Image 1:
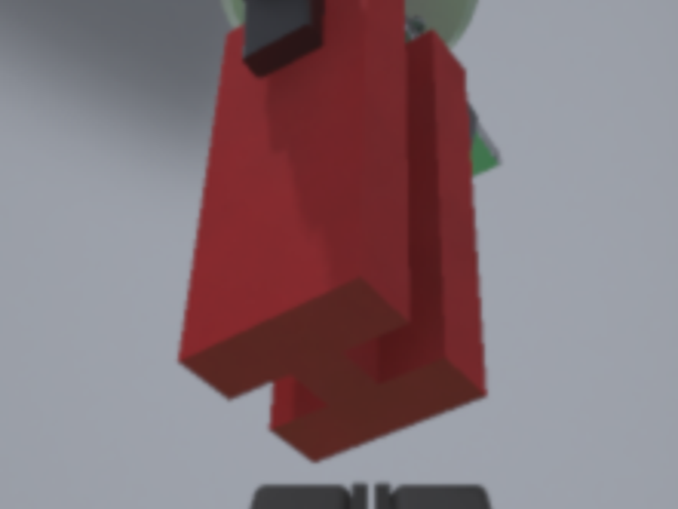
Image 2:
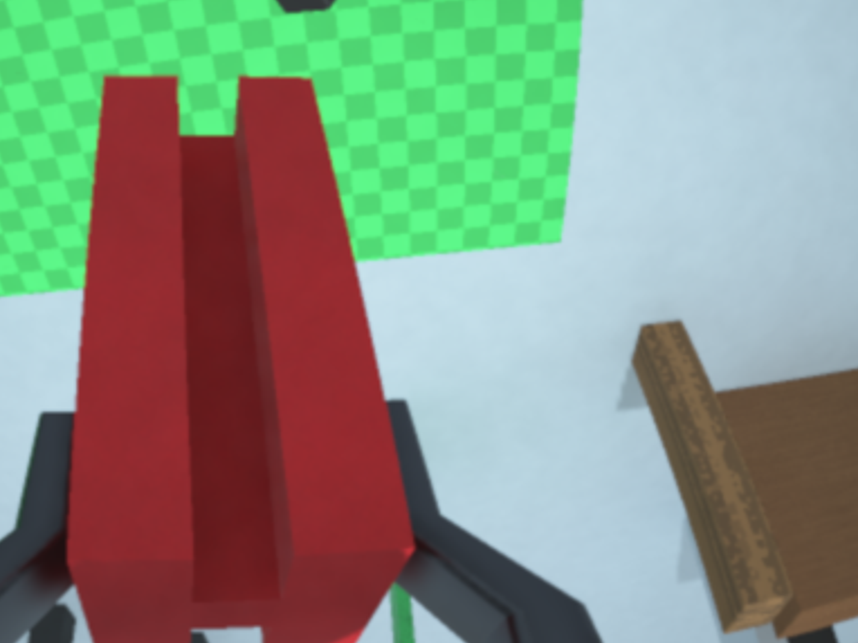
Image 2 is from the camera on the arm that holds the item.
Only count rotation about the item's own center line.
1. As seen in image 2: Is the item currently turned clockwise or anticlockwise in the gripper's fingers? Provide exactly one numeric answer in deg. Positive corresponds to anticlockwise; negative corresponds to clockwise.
-4
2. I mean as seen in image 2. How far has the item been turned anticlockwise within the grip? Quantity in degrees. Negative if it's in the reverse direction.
-4
